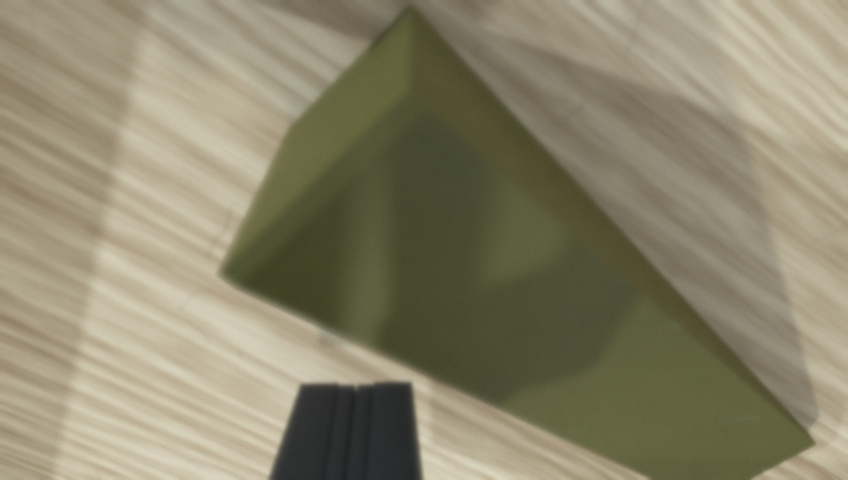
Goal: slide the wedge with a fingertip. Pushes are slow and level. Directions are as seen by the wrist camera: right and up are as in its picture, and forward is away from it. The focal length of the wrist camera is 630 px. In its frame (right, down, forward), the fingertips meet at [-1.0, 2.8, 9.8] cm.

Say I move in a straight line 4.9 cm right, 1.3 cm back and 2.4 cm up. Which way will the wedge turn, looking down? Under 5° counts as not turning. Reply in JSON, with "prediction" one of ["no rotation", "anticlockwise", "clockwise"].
{"prediction": "anticlockwise"}
